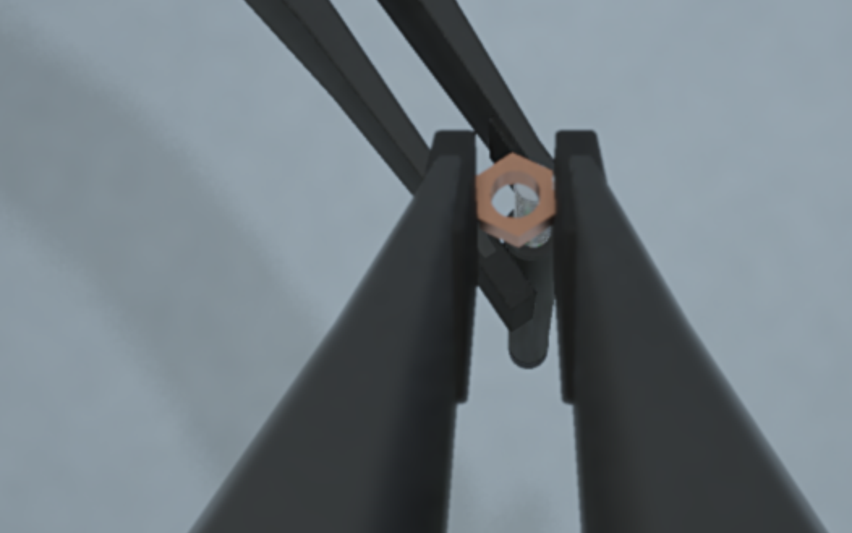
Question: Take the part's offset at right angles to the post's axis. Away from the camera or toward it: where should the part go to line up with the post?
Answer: Away from it
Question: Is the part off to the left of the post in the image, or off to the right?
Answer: It's off to the left.
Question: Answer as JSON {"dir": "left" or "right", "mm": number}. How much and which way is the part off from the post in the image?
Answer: {"dir": "left", "mm": 2.5}
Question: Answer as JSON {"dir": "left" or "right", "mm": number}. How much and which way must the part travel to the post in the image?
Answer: {"dir": "right", "mm": 2.5}
